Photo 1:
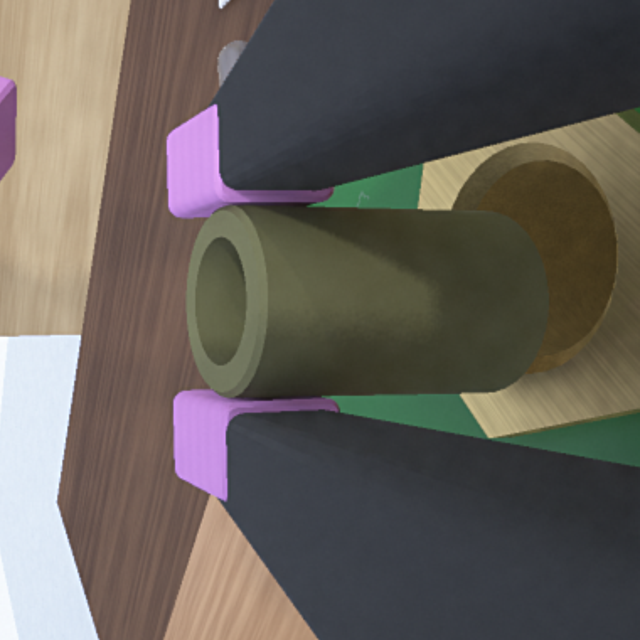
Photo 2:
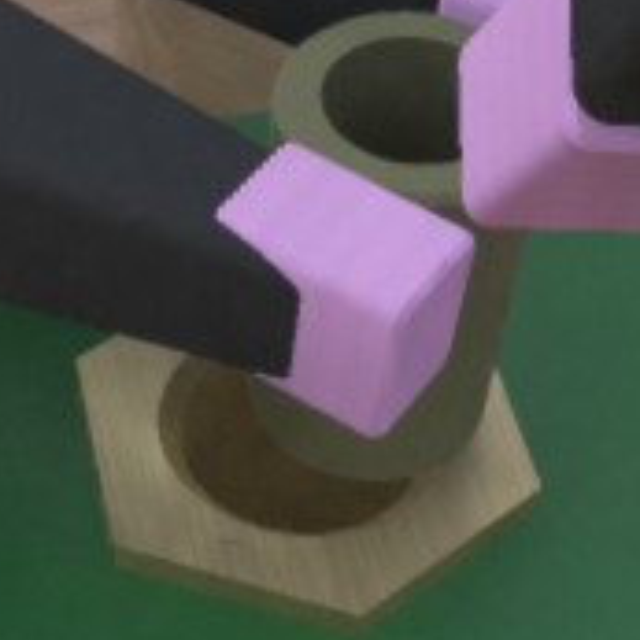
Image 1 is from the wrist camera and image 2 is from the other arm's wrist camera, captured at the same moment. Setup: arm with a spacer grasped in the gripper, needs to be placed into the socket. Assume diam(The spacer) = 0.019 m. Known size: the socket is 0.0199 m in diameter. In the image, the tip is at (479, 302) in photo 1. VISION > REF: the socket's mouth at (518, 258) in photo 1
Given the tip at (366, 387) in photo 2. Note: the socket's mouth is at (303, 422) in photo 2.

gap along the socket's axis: 2.3 mm
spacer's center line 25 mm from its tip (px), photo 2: (407, 144)
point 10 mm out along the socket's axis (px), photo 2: (312, 333)
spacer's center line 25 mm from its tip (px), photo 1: (256, 301)
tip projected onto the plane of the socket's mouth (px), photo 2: (364, 406)
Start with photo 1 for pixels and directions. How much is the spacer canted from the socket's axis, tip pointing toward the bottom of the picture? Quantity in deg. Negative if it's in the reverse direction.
+1
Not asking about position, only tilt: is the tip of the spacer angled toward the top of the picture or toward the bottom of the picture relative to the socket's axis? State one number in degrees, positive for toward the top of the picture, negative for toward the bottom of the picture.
-1
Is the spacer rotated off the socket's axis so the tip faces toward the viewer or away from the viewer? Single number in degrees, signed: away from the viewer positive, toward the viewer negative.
-1
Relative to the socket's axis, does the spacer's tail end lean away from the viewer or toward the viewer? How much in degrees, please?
away, 1°
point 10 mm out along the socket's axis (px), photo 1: (432, 259)
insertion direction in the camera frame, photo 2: [-0.02, 0.56, 0.83]
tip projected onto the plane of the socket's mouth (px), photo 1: (497, 301)
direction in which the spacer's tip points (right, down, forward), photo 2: [-0.03, 0.54, 0.84]
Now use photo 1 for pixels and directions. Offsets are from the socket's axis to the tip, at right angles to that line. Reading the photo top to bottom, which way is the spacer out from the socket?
Toward the bottom
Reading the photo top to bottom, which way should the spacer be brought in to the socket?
Toward the top
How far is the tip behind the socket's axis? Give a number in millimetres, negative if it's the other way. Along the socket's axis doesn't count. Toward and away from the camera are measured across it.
+2.9
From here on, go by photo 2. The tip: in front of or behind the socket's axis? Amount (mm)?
behind, 2.5 mm
